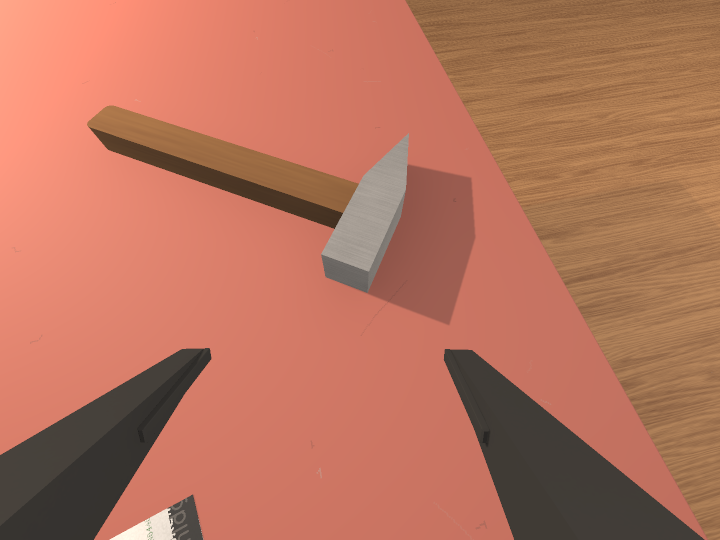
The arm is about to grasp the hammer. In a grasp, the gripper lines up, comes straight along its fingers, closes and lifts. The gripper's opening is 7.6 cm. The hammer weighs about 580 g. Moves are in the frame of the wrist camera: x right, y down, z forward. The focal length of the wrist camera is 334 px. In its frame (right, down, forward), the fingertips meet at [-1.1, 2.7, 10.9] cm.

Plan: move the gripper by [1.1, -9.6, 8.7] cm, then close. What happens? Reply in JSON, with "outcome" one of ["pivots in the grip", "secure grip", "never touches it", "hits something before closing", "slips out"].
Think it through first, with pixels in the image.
Open fingertips: [295, 152] and [424, 153]
Their height above the table: 4.3 cm
Way in: clear.
Between the pads: nothing. They close 1.9 cm to the side of it.
Answer: {"outcome": "never touches it"}

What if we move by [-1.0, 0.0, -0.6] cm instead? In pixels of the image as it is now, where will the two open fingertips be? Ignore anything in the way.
[169, 357] and [416, 358]

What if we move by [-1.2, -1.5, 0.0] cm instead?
[174, 308] and [406, 309]

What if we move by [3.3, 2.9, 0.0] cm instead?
[312, 443] and [545, 443]
